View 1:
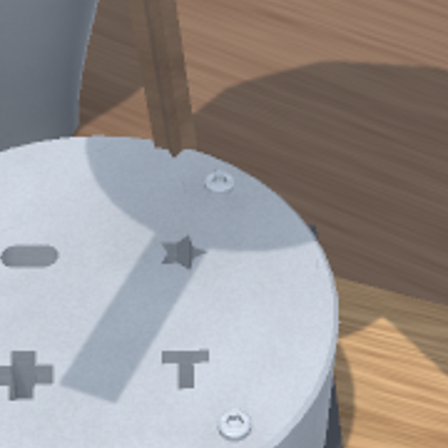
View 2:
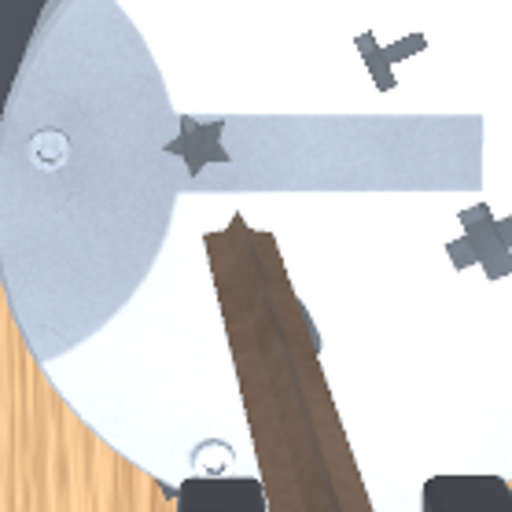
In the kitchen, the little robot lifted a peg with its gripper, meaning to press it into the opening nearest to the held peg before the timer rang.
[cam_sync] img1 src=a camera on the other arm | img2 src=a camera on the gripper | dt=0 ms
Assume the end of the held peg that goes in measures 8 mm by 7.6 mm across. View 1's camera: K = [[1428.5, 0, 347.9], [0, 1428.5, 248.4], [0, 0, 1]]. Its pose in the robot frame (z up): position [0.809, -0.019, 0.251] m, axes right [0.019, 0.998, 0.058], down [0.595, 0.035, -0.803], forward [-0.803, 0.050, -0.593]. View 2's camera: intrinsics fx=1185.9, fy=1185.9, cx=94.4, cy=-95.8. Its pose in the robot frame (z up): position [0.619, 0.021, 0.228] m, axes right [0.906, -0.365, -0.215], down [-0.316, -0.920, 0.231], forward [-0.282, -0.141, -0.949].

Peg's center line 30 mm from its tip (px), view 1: (157, 21)

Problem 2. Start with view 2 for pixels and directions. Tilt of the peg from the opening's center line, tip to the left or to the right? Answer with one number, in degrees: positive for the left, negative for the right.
+4

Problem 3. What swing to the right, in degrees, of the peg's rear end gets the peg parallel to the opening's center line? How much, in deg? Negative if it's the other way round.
-4

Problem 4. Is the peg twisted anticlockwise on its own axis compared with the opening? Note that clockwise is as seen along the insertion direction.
No

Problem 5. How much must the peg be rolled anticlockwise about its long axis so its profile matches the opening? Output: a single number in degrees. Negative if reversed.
+26
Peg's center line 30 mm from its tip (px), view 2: (287, 413)
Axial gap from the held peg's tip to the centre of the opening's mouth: 33 mm
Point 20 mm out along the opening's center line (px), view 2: (205, 200)
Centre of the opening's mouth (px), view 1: (181, 252)
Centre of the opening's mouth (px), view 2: (198, 144)
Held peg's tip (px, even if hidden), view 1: (176, 144)
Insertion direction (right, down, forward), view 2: [0.05, -0.15, 0.99]

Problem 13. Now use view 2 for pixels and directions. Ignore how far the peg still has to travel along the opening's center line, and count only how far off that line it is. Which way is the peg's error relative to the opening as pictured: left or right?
Right

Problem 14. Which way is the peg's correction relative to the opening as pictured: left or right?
Left

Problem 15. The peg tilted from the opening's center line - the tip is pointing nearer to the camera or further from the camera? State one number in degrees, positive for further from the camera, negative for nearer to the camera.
-5

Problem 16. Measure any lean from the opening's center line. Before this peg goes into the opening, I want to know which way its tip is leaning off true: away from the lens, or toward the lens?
Toward the lens
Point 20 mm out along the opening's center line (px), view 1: (180, 183)
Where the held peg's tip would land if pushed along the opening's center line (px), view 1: (178, 263)
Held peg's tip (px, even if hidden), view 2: (236, 241)
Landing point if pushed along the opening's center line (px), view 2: (219, 139)
